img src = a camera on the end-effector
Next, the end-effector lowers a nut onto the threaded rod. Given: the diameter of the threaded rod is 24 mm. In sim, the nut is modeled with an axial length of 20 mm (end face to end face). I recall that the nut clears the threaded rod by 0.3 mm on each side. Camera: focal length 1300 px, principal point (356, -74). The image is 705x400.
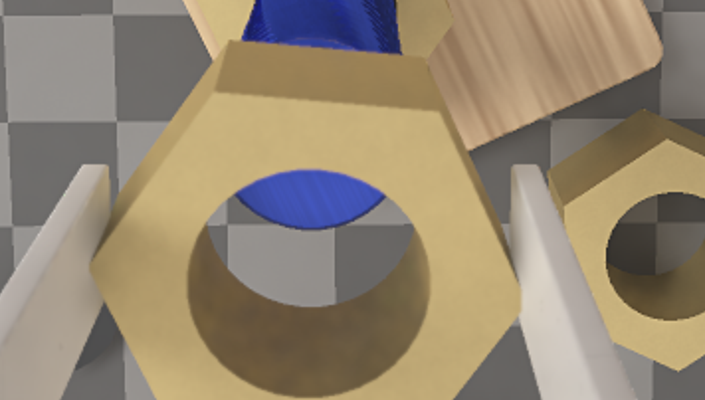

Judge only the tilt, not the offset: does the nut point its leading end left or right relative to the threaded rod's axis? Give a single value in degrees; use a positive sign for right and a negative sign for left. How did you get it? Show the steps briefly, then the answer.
Leading end at (311, 207)
20 mm back along its center line: (308, 283)
If it were straight, that would be at (304, 278)
The difference has a component of 5.0 px right
At about 9.93 px/mm, that's 5.0 / 9.93 = 0.5 mm
Its back end leans asin(0.5 / 20) = 1° that way, so its leading end points left
So: -1
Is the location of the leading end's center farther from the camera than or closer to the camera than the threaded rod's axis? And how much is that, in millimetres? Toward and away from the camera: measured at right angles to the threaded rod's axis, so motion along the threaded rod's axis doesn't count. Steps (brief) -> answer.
Leading end at (311, 207), threaded rod at (310, 137)
Gap along the axis ≈ 0.9 mm
Pushed straight on, it lands at (311, 205)
Its miss has a component of 67.1 px farther from the camera
Scale that way ≈ 8.29 px/mm
Offset = 67.1 / 8.29 = 8.1 mm
So: 8.1 mm farther
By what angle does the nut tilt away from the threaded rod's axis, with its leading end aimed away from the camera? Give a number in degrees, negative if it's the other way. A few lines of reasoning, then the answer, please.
If it were straight, the nut would be seen about 20° from end-on
It's seen about 22° from end-on
Its back end leans 22 - 20 = 2° farther from the camera, so its leading end points closer to the camera
So: -2
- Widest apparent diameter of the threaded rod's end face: 187 px
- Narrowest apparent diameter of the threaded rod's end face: 180 px
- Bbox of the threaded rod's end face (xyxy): [217, 46, 404, 227]
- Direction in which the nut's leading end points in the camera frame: [-0.02, -0.17, 0.99]
